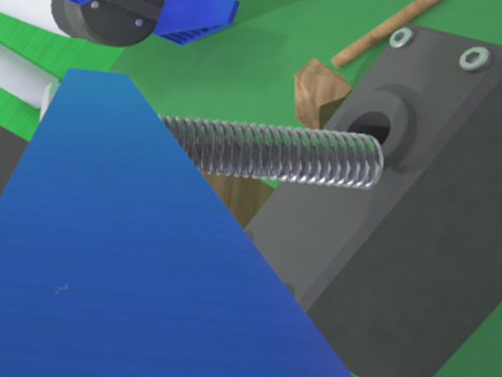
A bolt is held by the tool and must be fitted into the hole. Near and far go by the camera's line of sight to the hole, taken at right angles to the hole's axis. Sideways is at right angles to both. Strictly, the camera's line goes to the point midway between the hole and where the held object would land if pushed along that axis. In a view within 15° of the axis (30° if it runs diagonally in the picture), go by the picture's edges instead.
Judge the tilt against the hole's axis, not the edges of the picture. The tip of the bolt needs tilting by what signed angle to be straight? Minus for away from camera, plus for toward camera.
-6°
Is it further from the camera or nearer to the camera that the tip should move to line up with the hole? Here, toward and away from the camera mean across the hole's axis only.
Further
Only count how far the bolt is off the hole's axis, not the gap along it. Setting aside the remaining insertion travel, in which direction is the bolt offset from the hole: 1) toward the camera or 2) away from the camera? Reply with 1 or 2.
1
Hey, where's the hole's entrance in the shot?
[361, 129]
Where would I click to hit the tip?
[367, 161]
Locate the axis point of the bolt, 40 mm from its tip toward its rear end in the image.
[187, 144]
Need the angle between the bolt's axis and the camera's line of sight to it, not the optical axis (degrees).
58°
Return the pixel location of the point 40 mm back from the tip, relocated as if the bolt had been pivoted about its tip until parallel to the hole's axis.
[229, 68]
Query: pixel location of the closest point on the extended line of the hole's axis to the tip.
[346, 119]
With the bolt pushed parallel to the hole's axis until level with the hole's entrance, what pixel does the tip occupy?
[383, 172]
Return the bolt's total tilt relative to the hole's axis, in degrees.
28°
